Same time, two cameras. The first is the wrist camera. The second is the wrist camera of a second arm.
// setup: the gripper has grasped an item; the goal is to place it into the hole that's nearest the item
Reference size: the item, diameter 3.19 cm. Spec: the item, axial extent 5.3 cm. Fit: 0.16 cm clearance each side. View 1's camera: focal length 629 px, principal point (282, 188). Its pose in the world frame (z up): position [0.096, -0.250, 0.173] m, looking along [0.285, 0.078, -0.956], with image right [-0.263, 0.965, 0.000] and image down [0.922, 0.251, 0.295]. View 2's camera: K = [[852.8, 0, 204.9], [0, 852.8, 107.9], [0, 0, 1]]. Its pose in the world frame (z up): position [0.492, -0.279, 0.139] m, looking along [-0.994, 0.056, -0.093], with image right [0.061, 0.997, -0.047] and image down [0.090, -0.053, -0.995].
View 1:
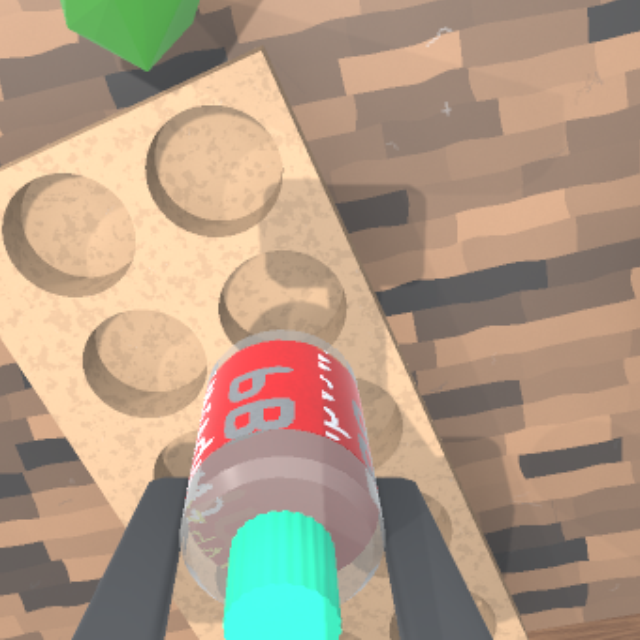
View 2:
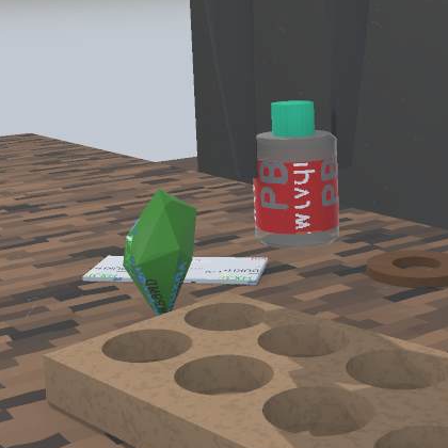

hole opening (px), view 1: (282, 309)
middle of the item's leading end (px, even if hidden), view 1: (282, 391)
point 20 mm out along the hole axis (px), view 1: (282, 349)
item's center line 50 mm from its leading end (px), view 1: (282, 611)
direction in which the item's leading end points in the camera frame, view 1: [0.00, -0.30, 0.95]
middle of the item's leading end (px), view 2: (297, 239)
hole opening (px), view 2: (303, 339)
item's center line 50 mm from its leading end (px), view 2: (292, 109)
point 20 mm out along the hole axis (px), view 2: (301, 289)
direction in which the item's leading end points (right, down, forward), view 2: [0.05, 0.99, 0.09]
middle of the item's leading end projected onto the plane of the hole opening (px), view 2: (301, 338)
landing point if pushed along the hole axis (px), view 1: (282, 304)
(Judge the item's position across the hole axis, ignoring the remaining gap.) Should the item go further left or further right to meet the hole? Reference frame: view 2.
right
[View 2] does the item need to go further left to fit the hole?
no
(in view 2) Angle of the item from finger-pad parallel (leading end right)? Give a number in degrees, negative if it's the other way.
0
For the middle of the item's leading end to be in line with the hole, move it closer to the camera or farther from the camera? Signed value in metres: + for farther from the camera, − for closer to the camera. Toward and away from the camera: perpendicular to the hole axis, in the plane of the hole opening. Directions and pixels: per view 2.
-0.0013
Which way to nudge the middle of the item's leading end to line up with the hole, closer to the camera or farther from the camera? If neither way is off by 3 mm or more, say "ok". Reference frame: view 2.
ok
